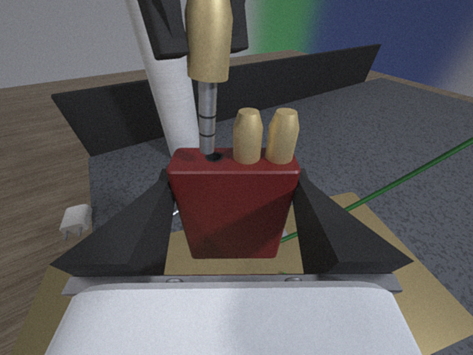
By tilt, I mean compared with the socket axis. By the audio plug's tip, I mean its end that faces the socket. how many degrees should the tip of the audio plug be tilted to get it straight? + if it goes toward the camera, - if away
+2°
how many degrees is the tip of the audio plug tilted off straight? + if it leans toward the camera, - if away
-2°
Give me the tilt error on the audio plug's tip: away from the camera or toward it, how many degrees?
Away from the camera, 2°
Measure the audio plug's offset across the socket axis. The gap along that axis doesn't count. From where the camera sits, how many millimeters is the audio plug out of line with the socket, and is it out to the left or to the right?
3.3 mm, to the left
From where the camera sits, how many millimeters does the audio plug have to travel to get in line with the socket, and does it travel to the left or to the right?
3.3 mm, to the right
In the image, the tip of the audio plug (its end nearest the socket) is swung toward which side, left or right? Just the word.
left
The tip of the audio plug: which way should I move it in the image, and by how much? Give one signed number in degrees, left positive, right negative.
-6°
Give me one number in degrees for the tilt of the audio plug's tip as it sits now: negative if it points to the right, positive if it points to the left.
+6°
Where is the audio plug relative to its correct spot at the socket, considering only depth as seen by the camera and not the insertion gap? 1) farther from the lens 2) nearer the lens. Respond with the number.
2
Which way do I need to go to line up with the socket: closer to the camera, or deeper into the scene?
Deeper into the scene.
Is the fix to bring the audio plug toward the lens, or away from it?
Away from the lens, 7.8 mm.
